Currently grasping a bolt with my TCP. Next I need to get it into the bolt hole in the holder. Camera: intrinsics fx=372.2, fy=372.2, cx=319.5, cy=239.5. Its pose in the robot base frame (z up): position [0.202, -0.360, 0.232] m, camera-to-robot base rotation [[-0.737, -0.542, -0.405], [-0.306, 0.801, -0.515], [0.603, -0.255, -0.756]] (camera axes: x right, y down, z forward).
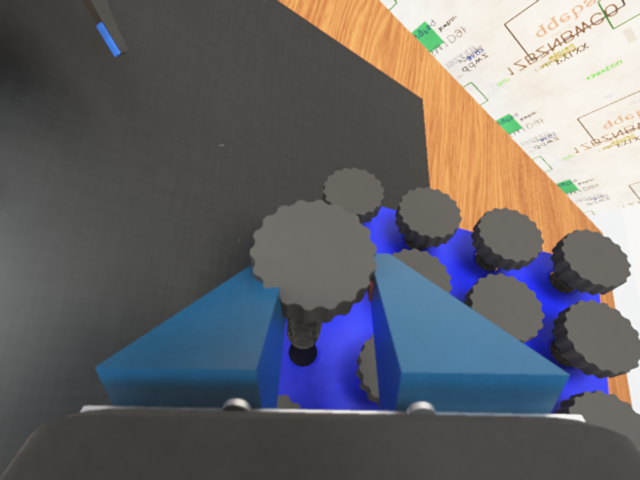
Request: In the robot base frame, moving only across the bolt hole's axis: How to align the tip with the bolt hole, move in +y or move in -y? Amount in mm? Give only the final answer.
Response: 1 mm -y
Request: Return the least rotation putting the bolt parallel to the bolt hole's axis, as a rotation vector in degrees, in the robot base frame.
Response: [0, 2, 0]
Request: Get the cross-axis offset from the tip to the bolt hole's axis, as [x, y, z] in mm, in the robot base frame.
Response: [0.2, -0.8, -0.2]
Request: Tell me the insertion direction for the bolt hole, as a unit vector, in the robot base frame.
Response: [-0.60, 0.00, -0.80]
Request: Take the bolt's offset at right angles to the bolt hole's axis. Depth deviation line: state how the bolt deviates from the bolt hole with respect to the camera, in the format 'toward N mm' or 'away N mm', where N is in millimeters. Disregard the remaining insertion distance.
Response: toward 1 mm
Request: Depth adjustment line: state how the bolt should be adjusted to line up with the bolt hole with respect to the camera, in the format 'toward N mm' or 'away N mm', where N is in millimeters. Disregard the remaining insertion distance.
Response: away 1 mm
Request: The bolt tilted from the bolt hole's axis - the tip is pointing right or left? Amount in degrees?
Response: 2 degrees left
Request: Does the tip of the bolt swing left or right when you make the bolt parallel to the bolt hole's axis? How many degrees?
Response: 2 degrees right
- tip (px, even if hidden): (303, 333)
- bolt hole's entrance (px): (303, 351)
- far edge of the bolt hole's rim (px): (303, 337)
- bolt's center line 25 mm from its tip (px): (305, 314)
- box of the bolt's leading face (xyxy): [288, 318, 318, 348]
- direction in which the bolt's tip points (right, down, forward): [-0.08, 0.52, 0.85]
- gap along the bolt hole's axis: 36 mm
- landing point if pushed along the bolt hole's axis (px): (302, 353)
